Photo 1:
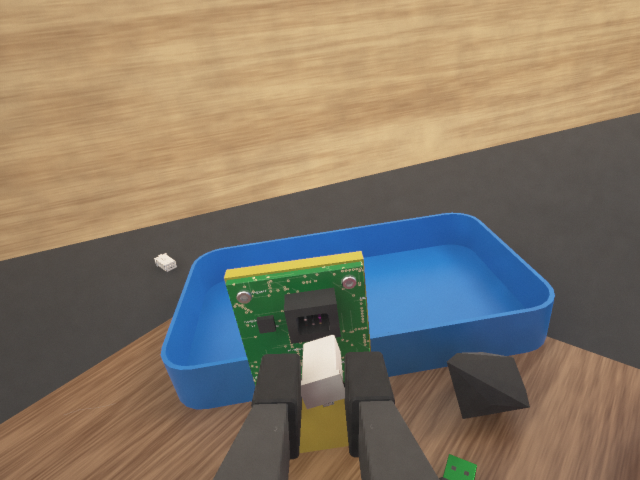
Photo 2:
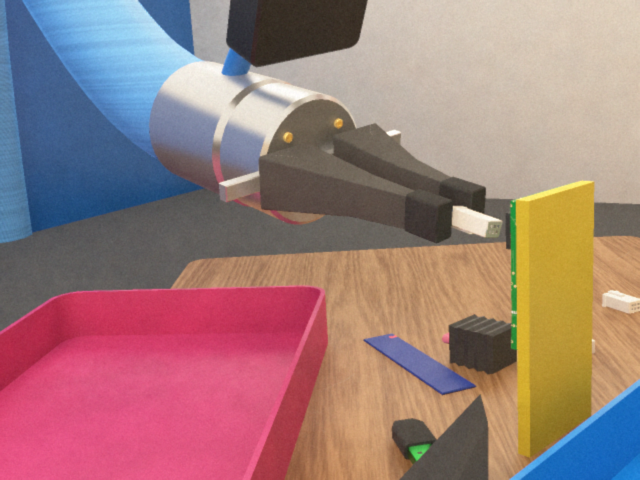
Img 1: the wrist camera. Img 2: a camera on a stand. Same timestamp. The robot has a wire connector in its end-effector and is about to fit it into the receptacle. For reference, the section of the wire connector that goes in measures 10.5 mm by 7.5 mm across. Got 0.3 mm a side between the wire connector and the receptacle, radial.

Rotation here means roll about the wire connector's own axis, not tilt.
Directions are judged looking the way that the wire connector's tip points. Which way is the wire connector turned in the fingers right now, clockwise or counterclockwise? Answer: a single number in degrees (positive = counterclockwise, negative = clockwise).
18
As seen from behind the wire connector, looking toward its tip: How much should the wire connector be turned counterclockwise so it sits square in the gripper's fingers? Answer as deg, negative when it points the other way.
-18
